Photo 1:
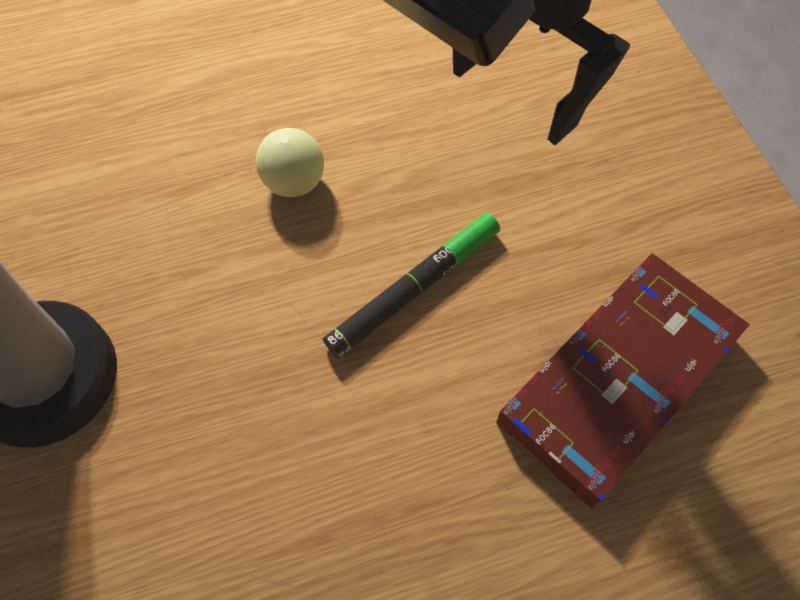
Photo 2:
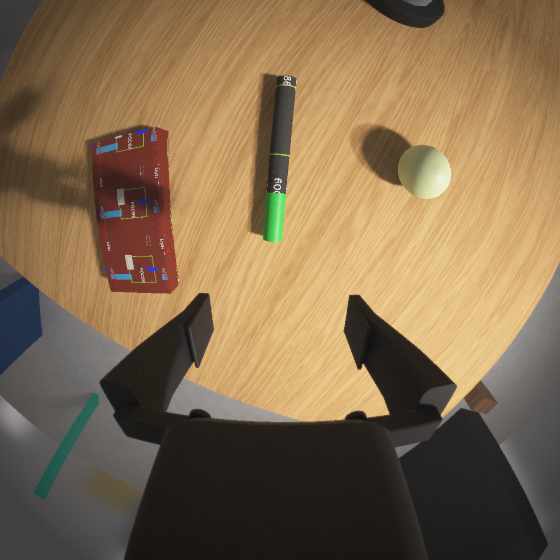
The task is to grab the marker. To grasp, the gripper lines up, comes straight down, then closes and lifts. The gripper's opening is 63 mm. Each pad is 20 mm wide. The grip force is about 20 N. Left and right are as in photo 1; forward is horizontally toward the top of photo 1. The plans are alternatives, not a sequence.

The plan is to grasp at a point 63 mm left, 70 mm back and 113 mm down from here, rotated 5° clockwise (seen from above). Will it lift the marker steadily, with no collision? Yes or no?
Yes

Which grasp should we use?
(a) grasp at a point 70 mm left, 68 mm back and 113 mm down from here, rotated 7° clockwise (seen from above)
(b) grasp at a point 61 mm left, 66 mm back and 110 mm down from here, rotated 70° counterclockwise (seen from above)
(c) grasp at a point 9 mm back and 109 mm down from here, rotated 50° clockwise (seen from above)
(a)

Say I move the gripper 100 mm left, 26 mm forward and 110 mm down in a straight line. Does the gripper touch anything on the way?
Yes.
